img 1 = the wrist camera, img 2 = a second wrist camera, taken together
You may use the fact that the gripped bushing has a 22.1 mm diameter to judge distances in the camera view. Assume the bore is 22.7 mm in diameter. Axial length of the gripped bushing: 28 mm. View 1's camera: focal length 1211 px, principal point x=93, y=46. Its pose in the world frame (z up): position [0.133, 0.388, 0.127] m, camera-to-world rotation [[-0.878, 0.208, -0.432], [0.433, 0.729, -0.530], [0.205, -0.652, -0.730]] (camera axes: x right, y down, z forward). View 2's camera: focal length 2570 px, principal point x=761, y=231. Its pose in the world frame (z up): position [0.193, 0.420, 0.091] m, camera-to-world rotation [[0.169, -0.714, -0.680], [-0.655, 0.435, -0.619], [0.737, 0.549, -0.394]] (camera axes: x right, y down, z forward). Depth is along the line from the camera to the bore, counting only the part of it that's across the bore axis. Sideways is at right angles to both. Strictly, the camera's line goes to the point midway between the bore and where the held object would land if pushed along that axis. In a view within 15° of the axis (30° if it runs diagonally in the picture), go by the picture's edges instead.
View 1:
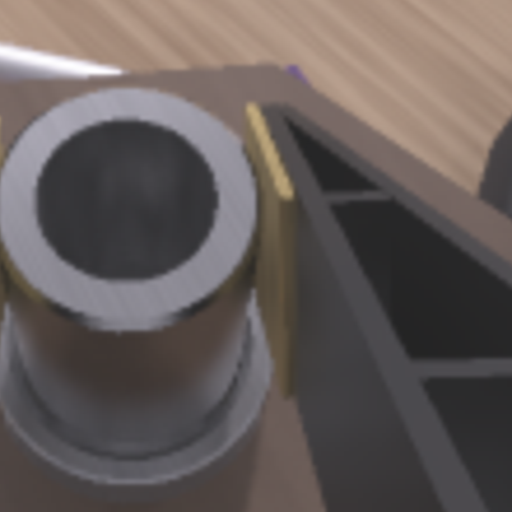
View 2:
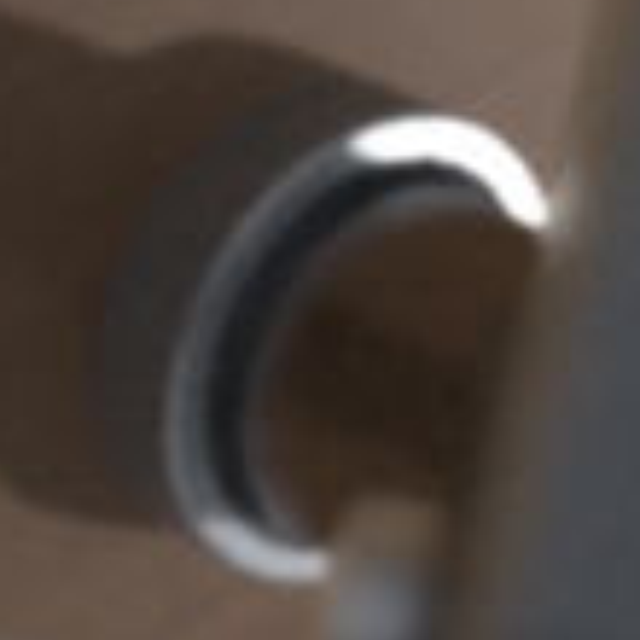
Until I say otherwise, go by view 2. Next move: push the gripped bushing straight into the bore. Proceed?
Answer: Yes. It's lined up and straight, so slide it straight in.
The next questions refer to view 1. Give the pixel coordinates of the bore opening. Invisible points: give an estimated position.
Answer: x=129, y=336
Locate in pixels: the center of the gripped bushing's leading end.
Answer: x=130, y=329
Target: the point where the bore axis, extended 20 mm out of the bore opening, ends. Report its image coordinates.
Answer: x=125, y=249
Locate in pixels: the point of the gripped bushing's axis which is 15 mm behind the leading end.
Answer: x=128, y=264
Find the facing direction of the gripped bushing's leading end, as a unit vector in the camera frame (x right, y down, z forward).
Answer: [0.04, 0.58, 0.82]
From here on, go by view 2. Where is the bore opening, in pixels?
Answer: x=375, y=354
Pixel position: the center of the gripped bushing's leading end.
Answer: x=394, y=367
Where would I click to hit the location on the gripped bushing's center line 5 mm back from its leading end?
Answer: x=455, y=400
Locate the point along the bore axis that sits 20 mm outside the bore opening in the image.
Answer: x=628, y=491
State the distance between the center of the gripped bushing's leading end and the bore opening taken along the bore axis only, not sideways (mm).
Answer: 1.7 mm
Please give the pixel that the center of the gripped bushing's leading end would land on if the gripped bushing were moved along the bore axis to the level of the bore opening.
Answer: x=374, y=357
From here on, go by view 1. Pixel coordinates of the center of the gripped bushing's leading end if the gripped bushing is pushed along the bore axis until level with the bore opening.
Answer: x=130, y=336
